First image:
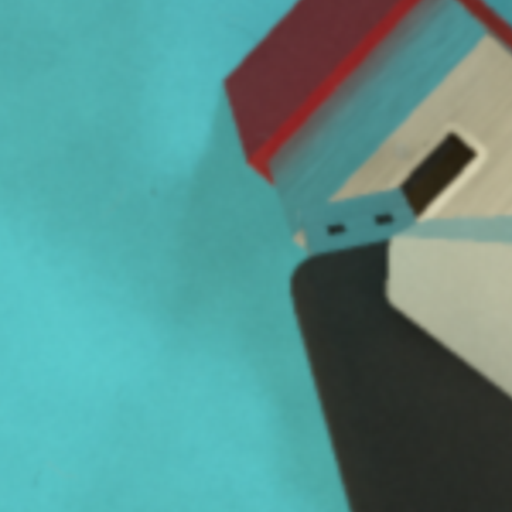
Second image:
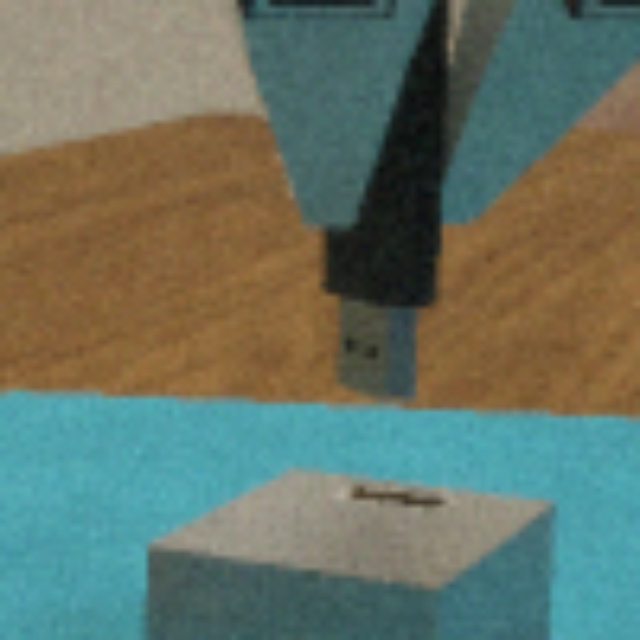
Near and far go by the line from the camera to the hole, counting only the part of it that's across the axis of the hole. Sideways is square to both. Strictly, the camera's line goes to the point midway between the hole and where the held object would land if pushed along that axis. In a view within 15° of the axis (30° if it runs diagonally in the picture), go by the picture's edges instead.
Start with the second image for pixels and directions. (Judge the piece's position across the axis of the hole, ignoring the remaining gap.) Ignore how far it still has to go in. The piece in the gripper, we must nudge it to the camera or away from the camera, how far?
To the camera, 12.4 mm.
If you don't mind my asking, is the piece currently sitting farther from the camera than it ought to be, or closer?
farther
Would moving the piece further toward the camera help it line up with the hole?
Yes
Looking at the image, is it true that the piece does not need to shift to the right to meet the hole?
No
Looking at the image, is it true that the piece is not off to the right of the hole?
Yes
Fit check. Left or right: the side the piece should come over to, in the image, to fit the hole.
Right
